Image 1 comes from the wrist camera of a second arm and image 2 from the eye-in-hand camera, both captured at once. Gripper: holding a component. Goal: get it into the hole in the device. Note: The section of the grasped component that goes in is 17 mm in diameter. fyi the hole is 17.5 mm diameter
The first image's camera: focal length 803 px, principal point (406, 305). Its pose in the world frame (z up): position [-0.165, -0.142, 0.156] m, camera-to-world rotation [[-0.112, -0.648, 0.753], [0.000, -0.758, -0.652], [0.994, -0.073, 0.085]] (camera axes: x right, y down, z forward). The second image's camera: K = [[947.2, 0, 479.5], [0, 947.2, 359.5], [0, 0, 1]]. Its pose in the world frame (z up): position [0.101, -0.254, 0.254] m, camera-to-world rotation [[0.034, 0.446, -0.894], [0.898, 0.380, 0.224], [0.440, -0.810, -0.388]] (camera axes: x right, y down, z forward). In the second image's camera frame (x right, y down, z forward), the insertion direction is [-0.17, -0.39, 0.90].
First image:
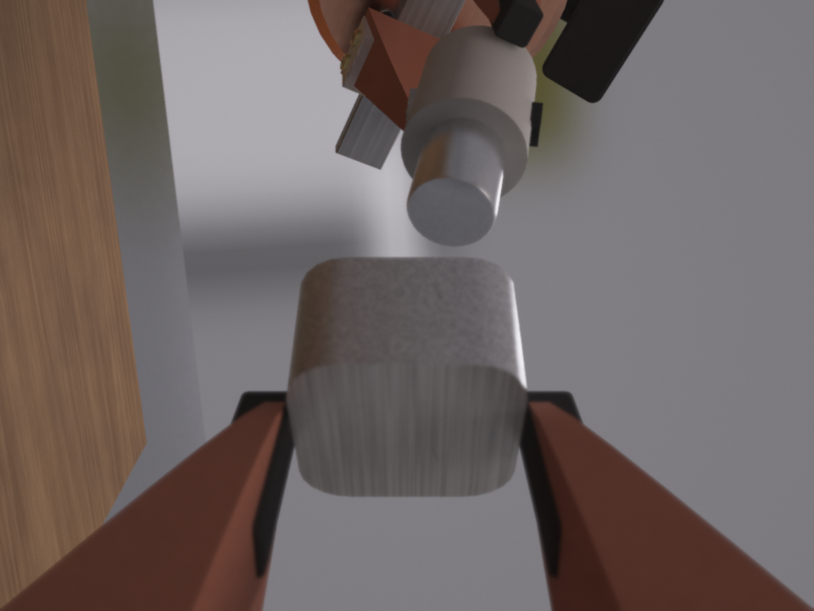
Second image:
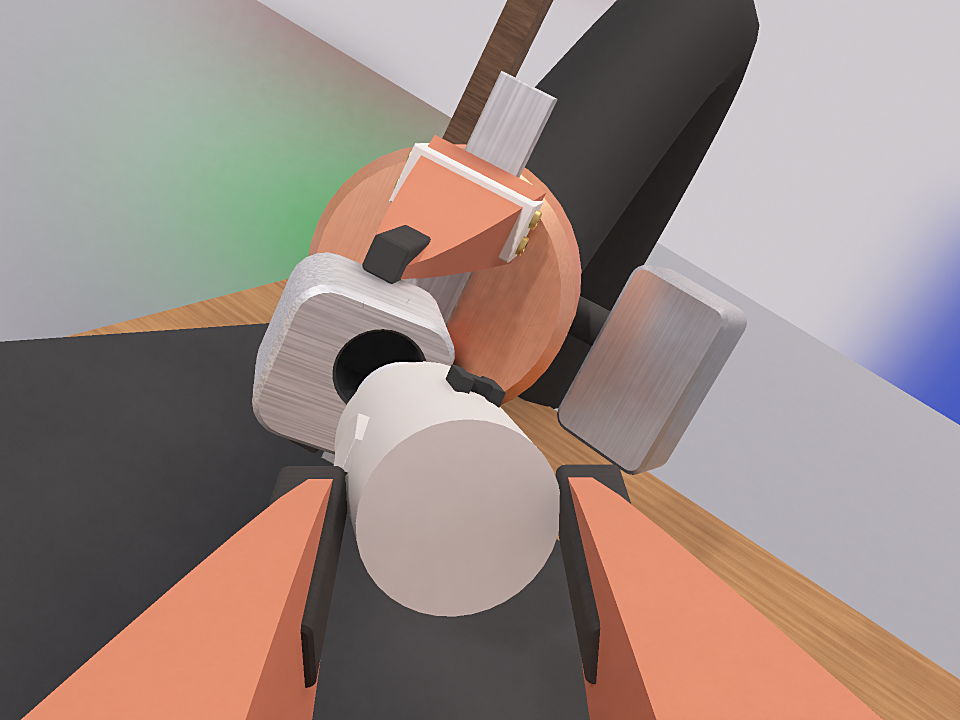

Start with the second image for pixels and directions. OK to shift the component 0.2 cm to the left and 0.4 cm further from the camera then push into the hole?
No. Swing the component's rear end 5° to the left and 9° further from the camera, pivoting on its leading end. Then make that move, and push it straight in.
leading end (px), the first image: (450, 213)
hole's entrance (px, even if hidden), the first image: (428, 310)
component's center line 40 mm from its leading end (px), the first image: (474, 100)
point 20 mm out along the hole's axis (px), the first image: (426, 230)
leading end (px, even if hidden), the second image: (400, 408)
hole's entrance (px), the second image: (380, 373)
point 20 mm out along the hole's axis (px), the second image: (389, 418)
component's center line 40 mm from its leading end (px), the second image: (446, 493)
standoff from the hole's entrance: 2.5 cm
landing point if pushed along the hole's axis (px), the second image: (388, 353)
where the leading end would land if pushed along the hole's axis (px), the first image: (456, 312)
